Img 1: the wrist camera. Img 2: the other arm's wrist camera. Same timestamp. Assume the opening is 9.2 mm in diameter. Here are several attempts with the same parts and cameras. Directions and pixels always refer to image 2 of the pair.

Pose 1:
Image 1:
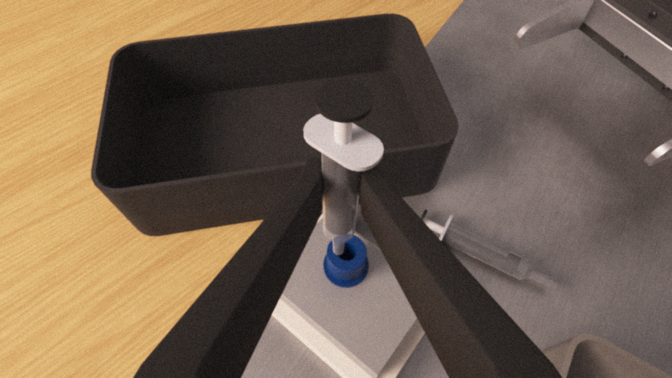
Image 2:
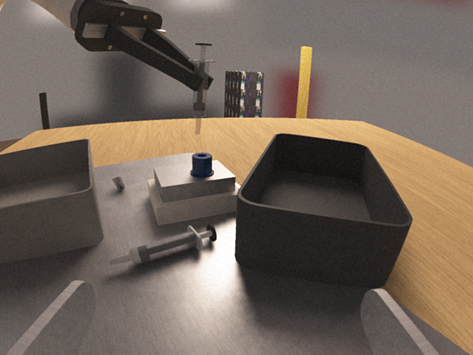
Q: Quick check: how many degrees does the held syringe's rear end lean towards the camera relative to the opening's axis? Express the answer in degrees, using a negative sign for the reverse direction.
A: 3
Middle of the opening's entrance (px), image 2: [202, 155]
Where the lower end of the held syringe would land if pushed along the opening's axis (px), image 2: [197, 153]
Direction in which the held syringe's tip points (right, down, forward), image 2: [-0.10, 0.90, 0.43]
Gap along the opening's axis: 19.2 mm

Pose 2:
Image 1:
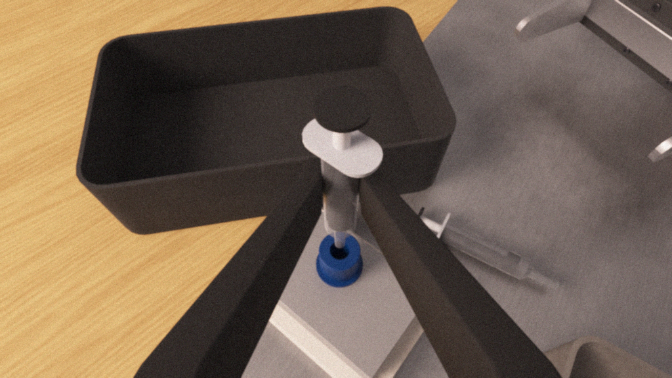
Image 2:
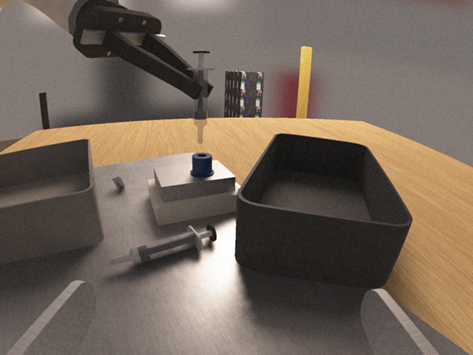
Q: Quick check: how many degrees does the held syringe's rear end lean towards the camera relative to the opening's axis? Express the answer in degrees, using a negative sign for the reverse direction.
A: 0
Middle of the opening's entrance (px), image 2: [202, 155]
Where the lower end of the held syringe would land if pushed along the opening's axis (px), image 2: [200, 155]
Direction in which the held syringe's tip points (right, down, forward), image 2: [-0.04, 0.92, 0.39]
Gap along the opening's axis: 11.8 mm

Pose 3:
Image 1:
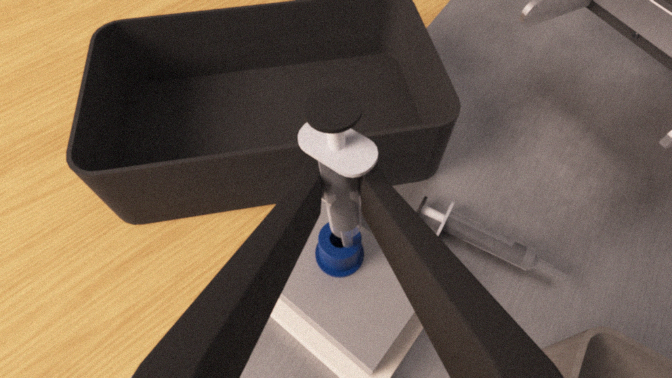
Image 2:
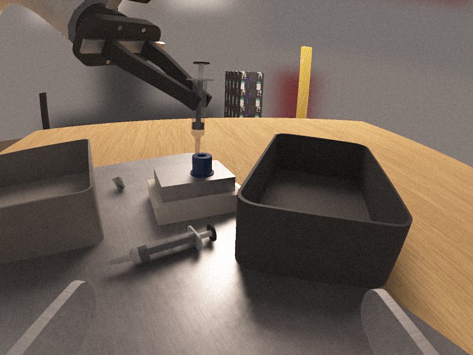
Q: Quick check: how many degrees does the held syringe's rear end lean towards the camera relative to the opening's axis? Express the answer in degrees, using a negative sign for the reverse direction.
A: -3
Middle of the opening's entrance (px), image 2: [202, 155]
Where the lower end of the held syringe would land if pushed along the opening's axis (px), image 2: [197, 155]
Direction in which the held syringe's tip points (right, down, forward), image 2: [-0.07, 0.94, 0.33]
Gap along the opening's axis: 2.4 mm

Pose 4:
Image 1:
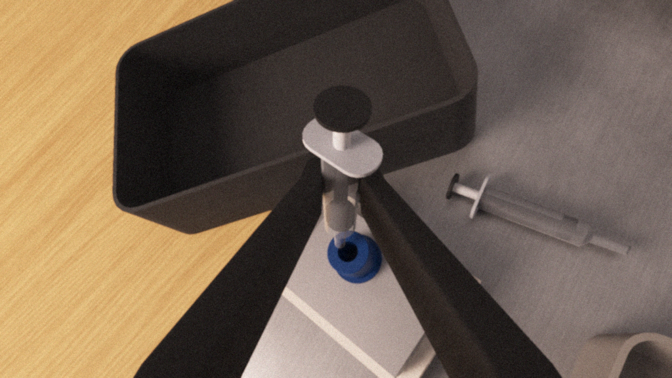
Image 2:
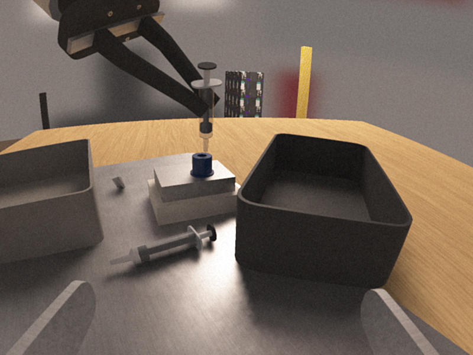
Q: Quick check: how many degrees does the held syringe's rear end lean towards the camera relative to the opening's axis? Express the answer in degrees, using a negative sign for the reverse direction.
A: 21
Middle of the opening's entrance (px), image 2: [202, 155]
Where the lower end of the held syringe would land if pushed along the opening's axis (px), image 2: [205, 155]
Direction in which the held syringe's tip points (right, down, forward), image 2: [-0.08, 0.72, 0.69]
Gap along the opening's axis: 4.5 mm

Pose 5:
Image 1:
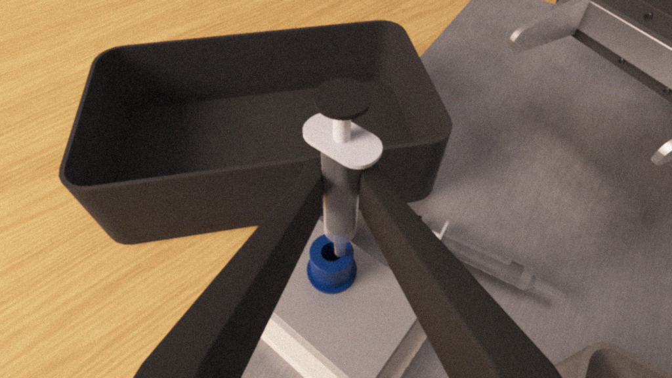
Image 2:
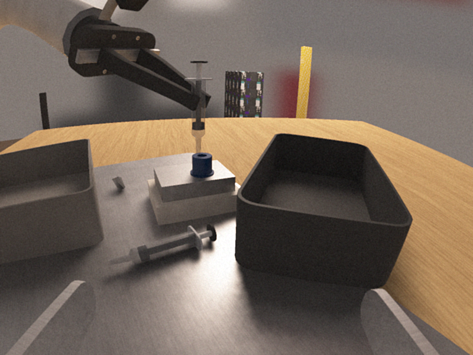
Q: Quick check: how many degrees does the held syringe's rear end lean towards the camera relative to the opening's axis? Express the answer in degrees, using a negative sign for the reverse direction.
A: 0
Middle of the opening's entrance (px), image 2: [202, 155]
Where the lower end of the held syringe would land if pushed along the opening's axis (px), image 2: [198, 156]
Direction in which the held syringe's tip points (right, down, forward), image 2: [-0.04, 0.92, 0.39]
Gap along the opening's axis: 2.8 mm
